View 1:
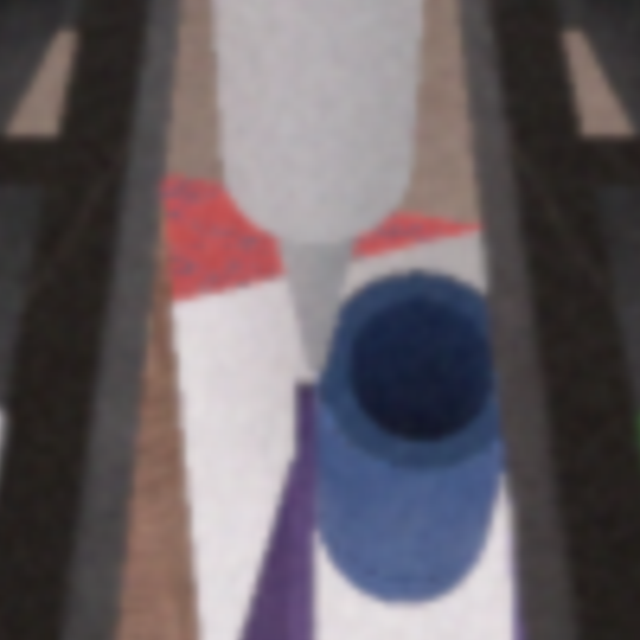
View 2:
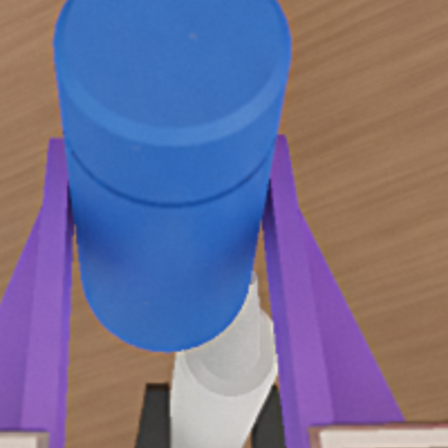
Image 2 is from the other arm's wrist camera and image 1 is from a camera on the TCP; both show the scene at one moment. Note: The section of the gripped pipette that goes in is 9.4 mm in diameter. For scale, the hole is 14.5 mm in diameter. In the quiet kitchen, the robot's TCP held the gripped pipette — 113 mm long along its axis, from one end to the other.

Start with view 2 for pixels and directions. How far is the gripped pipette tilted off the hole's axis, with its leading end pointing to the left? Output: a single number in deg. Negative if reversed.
-1
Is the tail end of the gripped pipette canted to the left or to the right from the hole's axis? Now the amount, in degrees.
Left, 1°
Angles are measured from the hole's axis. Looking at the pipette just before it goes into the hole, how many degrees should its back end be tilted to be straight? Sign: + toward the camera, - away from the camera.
+6°
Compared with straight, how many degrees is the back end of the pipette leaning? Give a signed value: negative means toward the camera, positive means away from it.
+6°
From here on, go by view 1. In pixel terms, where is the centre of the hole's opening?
[420, 368]
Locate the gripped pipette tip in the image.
[315, 363]
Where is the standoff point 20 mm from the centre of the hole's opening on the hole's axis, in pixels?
[429, 290]
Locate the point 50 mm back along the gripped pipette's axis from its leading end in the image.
[317, 75]
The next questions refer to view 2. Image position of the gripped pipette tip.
[249, 276]
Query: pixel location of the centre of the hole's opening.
[165, 266]
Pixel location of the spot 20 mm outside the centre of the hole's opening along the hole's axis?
[164, 326]
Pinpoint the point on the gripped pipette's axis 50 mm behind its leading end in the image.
[223, 367]
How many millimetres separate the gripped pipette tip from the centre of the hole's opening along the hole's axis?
2.5 mm
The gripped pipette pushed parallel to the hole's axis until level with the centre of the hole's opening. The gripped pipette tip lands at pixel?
[251, 268]
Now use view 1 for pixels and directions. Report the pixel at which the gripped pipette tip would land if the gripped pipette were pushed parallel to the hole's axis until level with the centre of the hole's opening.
[315, 372]
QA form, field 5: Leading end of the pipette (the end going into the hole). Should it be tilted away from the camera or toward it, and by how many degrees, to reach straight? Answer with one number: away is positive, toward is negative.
6°
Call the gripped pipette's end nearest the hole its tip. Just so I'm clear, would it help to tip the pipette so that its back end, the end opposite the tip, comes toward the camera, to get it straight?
Yes
